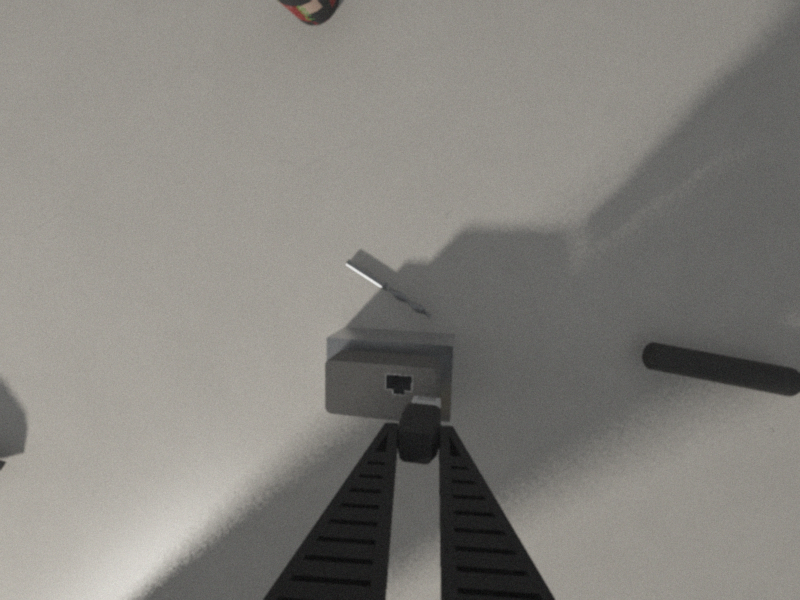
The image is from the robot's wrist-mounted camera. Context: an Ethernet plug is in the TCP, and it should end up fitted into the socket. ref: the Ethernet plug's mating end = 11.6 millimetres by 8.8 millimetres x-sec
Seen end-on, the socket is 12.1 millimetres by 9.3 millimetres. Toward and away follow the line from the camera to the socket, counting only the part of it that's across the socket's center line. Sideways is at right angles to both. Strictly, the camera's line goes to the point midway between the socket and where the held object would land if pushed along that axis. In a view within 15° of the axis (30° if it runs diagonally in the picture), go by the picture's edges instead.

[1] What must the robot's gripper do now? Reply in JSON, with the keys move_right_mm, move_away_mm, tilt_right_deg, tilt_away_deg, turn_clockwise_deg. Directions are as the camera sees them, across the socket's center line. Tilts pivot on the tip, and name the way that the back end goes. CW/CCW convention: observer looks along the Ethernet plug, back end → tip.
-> {"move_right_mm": -15.1, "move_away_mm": -0.3, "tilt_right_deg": 0, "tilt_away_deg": 0, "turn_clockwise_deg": 0}
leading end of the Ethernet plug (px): (426, 404)
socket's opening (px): (398, 382)
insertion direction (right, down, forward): [0.18, -0.11, 0.98]
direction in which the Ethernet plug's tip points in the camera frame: [0.18, -0.11, 0.98]
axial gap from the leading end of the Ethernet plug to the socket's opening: 8.5 mm
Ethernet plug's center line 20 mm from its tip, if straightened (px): (421, 426)
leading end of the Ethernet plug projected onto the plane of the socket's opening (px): (429, 396)
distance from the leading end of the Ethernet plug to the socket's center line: 15.1 mm
